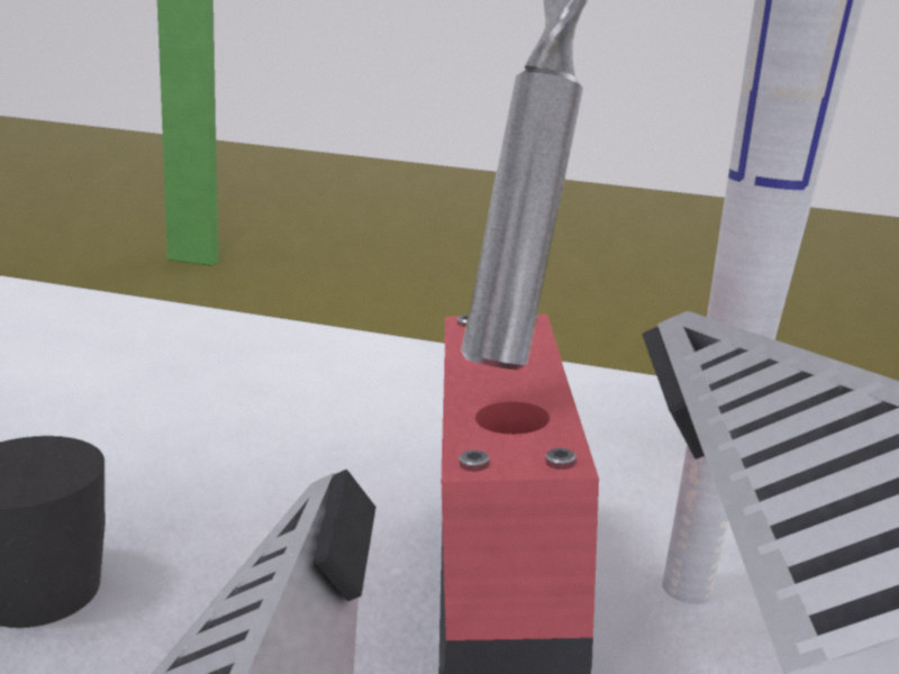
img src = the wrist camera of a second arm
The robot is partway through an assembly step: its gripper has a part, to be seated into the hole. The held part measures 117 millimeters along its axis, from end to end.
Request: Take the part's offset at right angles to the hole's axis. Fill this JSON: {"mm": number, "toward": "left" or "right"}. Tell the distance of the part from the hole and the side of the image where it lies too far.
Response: {"mm": 3.5, "toward": "left"}

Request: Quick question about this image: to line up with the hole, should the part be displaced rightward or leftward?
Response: It should be displaced rightward.

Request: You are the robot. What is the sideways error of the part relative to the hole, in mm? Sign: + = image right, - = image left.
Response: -3.5 mm

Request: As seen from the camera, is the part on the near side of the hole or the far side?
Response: far

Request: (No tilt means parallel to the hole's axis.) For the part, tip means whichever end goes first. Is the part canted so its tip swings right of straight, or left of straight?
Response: Left

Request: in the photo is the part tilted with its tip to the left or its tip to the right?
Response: left

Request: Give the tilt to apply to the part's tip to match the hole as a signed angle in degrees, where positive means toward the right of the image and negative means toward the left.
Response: +12°

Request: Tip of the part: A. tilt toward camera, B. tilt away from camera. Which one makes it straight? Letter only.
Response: B

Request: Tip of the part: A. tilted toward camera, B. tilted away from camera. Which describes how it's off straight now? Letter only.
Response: A

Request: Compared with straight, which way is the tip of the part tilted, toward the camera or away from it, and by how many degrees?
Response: Toward the camera, 17°
